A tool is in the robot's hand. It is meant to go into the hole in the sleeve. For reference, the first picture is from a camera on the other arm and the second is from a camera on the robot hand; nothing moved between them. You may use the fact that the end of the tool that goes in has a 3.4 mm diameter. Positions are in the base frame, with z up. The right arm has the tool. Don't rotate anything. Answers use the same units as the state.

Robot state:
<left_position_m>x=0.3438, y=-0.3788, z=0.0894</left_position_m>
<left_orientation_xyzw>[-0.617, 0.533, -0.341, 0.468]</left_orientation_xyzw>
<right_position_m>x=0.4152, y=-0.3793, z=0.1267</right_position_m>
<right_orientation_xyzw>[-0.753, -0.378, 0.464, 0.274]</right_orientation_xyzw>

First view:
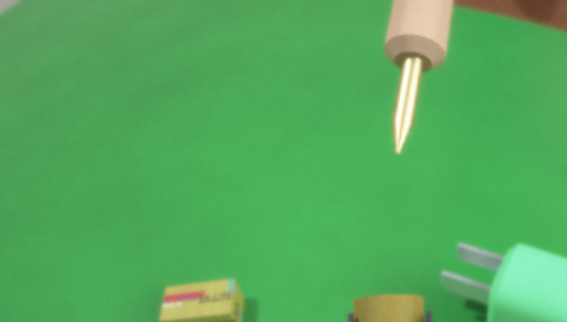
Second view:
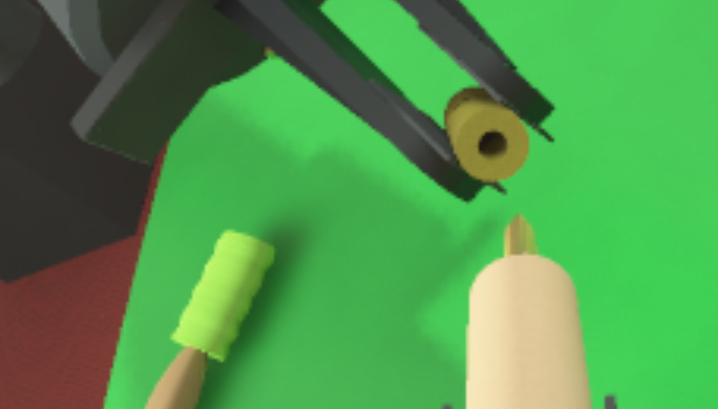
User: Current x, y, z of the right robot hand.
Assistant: x=0.4152, y=-0.3793, z=0.1267

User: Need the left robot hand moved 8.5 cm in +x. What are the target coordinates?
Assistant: x=0.4288, y=-0.3788, z=0.0894

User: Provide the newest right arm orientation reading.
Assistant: [-0.753, -0.378, 0.464, 0.274]
